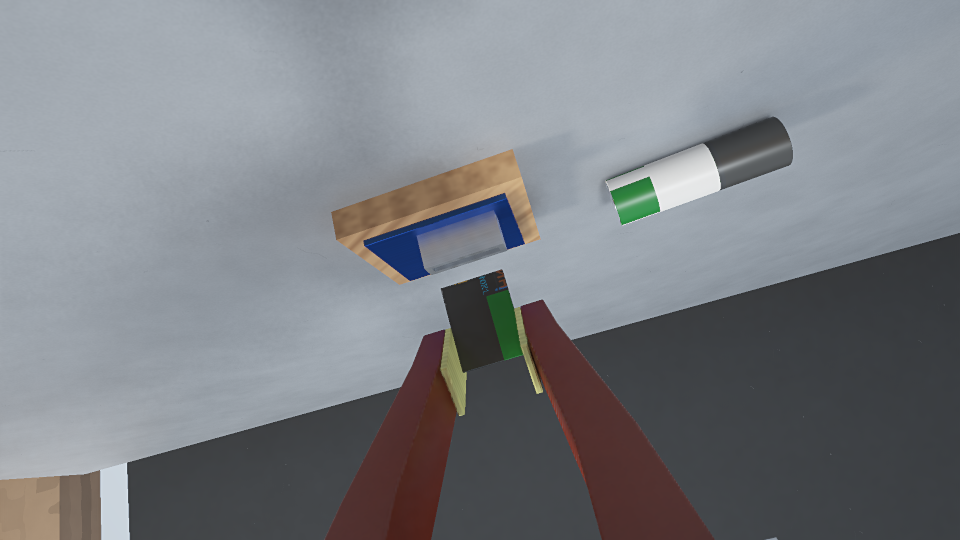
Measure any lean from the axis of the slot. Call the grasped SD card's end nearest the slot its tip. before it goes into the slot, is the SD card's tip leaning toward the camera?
yes
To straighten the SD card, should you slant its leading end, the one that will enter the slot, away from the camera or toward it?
away
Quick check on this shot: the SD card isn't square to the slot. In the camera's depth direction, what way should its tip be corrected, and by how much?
Away from the camera, 3.2°
